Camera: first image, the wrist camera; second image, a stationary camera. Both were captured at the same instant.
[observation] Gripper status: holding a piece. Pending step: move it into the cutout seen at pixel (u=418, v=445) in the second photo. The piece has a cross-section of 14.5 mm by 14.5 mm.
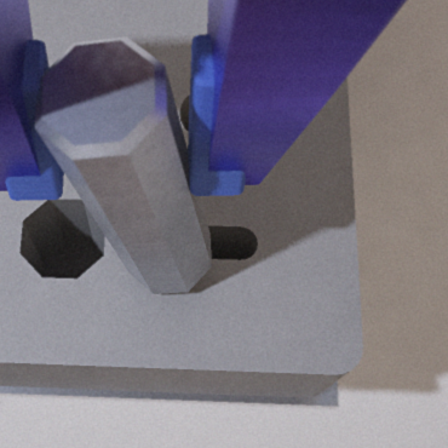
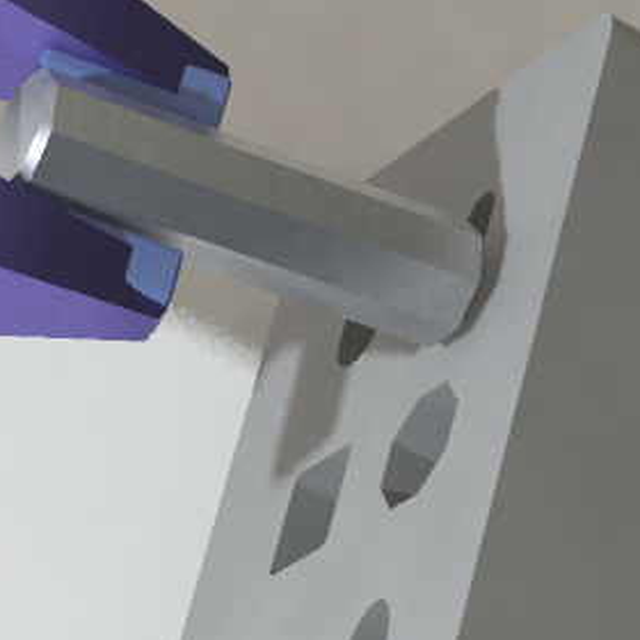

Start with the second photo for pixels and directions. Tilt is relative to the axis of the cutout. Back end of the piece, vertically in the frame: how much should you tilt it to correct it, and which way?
7°, up
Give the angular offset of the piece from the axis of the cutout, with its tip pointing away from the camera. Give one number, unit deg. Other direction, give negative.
5
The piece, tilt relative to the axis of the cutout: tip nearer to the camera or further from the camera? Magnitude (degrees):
5° further
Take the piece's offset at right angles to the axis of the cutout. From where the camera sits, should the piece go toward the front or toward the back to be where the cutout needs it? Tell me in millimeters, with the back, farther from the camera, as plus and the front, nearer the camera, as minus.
-7.0 mm
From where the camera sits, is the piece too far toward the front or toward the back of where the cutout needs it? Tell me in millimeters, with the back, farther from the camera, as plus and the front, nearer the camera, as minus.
+7.0 mm
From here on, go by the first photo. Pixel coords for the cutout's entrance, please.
(62, 237)
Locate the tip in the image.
(170, 254)
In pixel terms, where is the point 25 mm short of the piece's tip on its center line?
(146, 201)
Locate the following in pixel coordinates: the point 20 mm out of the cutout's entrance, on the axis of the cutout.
(47, 195)
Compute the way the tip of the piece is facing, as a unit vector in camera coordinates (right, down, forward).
[0.18, 0.34, 0.92]
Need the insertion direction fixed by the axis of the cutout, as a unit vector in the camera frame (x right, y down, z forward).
[0.03, 0.34, 0.94]
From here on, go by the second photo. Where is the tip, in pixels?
(456, 286)
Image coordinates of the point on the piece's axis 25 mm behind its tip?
(268, 220)
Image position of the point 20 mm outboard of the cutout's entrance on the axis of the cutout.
(270, 371)
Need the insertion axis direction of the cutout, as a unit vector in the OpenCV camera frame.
[0.82, 0.41, 0.39]
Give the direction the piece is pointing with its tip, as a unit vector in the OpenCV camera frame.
[0.84, 0.28, 0.46]
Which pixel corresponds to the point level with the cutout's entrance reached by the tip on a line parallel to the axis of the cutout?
(470, 293)
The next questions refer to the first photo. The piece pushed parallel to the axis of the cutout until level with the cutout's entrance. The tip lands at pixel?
(170, 258)
